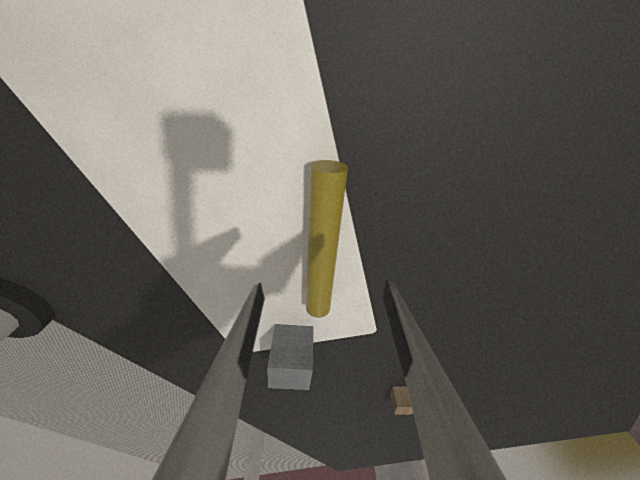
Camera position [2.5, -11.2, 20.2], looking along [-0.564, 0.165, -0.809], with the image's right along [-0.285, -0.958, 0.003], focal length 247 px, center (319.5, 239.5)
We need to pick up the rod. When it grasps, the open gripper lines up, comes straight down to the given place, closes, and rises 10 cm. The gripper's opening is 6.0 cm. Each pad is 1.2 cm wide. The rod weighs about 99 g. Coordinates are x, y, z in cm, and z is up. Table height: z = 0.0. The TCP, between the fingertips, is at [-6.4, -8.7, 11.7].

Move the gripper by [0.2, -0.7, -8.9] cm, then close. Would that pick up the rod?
No.

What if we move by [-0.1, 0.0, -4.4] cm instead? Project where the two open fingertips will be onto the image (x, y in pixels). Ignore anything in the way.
[276, 240] and [369, 238]

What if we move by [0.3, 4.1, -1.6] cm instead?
[200, 280] and [305, 278]

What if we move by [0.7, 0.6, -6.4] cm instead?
[268, 216] and [354, 214]
